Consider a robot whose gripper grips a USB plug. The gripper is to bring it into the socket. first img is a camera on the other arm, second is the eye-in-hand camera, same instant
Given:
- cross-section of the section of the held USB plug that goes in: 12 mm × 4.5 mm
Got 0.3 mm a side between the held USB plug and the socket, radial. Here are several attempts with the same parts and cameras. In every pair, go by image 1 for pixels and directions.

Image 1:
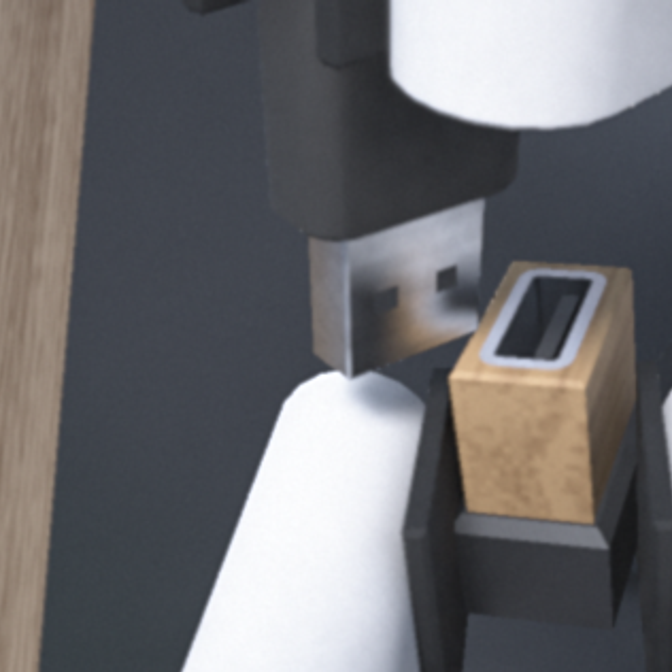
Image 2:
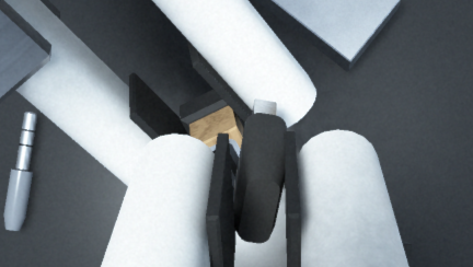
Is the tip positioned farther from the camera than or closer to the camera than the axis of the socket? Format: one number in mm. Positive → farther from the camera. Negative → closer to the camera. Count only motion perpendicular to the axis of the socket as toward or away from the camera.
-3
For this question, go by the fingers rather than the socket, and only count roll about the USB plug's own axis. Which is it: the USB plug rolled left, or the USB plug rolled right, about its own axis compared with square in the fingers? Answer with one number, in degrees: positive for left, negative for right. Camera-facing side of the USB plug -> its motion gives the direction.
12
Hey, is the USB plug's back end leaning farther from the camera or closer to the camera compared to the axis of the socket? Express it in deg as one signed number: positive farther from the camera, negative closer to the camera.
-2
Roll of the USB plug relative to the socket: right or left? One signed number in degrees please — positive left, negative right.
34
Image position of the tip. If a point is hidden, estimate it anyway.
(397, 342)
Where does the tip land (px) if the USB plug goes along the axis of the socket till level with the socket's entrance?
(400, 356)

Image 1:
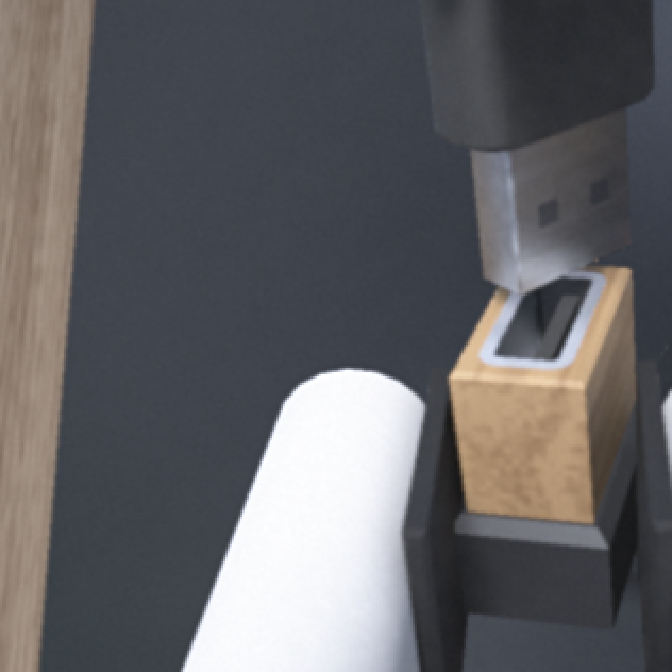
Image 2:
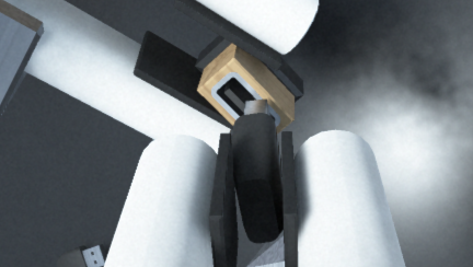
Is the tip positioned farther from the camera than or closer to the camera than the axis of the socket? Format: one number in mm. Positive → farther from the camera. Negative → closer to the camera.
4
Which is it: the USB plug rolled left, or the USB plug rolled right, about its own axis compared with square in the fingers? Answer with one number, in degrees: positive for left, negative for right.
-7
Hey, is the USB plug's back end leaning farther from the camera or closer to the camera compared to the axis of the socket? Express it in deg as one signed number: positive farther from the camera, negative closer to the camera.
2
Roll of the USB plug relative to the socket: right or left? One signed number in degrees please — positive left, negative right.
34
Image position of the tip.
(558, 262)
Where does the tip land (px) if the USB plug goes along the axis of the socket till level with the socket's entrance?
(560, 287)

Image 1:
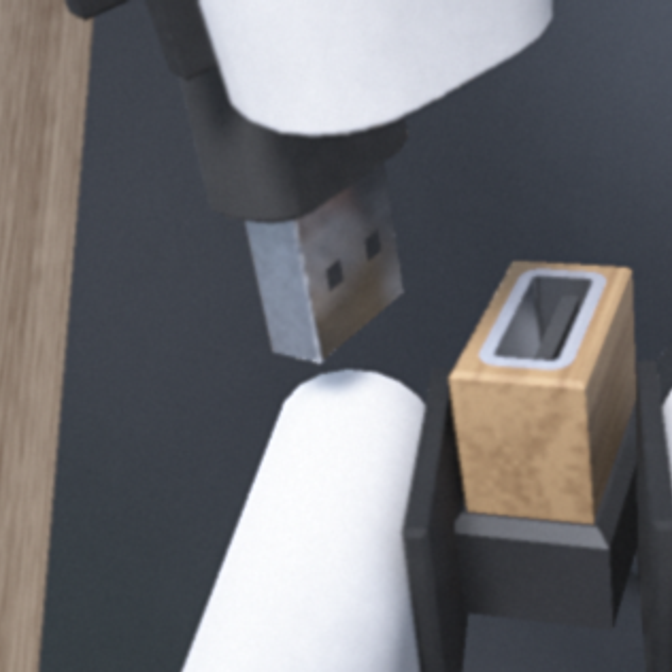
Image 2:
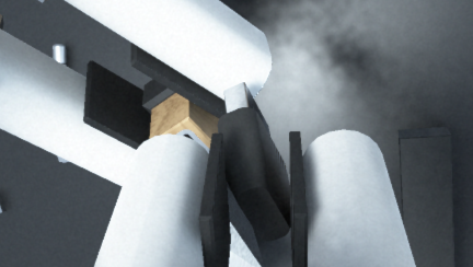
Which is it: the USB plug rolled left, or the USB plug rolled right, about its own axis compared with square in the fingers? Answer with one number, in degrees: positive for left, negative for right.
-21
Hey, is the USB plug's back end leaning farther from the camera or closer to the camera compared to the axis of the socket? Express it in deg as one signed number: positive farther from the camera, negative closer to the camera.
2
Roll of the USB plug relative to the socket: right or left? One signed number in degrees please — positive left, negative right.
12
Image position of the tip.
(340, 323)
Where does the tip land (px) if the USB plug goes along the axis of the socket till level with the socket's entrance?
(341, 327)

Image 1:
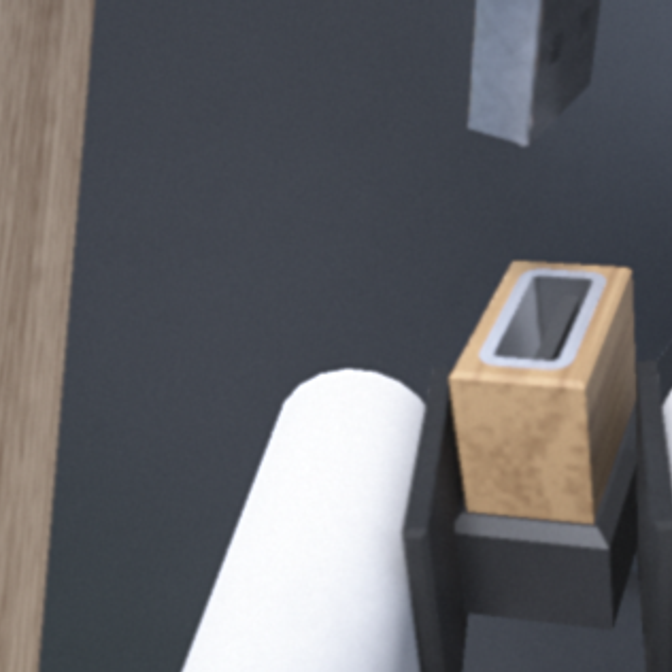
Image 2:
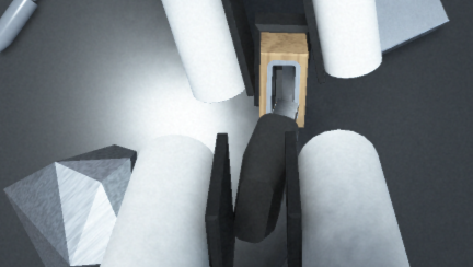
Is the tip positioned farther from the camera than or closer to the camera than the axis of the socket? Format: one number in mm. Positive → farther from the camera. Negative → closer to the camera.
0
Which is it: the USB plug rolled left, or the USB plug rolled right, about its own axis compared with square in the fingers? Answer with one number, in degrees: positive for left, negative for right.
11
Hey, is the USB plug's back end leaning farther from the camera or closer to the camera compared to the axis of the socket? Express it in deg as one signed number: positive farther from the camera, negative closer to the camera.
-3
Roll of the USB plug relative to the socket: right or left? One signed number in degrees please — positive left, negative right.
8
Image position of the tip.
(531, 107)
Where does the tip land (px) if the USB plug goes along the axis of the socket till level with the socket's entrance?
(548, 316)
